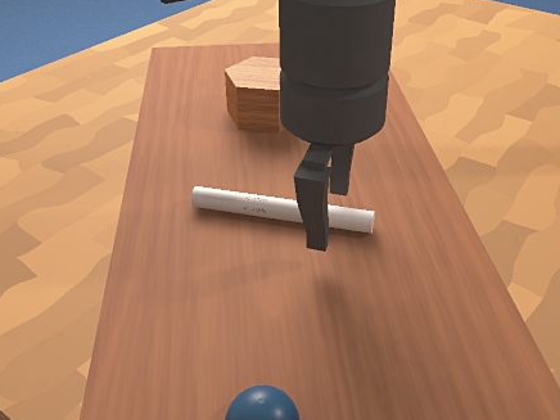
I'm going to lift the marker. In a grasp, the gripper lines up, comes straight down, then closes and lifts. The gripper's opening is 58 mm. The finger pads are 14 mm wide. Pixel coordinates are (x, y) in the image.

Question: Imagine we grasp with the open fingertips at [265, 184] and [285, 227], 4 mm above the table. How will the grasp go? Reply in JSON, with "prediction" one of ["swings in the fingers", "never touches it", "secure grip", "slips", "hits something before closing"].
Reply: {"prediction": "secure grip"}
